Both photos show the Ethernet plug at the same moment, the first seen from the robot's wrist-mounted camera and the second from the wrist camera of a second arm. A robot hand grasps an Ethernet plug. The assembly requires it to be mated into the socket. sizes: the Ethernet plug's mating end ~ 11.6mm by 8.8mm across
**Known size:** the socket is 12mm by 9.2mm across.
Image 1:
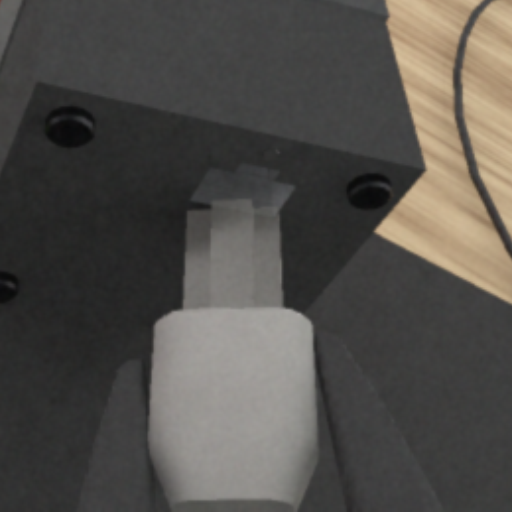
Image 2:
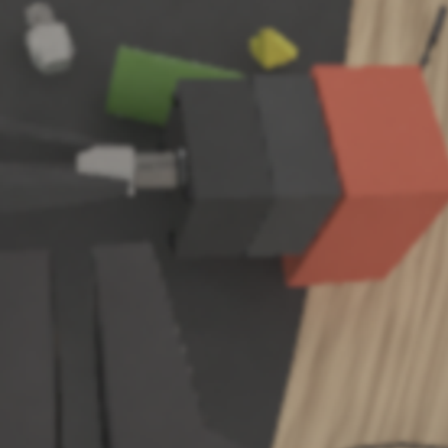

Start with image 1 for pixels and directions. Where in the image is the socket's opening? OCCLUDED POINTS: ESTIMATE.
(242, 193)
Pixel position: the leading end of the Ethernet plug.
(234, 221)
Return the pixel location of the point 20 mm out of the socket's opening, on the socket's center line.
(256, 334)
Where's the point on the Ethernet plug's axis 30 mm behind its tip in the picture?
(233, 461)
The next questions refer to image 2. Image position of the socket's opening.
(182, 164)
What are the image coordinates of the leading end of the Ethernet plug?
(174, 169)
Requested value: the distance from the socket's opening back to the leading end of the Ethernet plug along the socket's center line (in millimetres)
2 mm
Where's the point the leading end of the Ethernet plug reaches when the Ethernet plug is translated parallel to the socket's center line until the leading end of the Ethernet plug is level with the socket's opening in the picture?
(180, 169)
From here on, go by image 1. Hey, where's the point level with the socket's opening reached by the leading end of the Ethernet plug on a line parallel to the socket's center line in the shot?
(233, 207)
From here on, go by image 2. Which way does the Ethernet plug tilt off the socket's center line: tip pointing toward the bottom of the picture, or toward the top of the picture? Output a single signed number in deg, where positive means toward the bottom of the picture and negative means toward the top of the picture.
-1
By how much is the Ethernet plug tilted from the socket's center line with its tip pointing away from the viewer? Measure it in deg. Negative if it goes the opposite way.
-6
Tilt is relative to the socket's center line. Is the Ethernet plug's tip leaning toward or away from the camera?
It's leaning toward the camera.
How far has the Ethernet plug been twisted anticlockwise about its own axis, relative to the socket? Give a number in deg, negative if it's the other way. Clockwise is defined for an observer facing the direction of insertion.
27
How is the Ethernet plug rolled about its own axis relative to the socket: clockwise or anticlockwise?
Anticlockwise
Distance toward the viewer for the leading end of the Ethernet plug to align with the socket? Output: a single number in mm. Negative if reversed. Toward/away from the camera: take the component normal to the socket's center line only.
3
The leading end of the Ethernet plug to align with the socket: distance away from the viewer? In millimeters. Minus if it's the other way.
-3
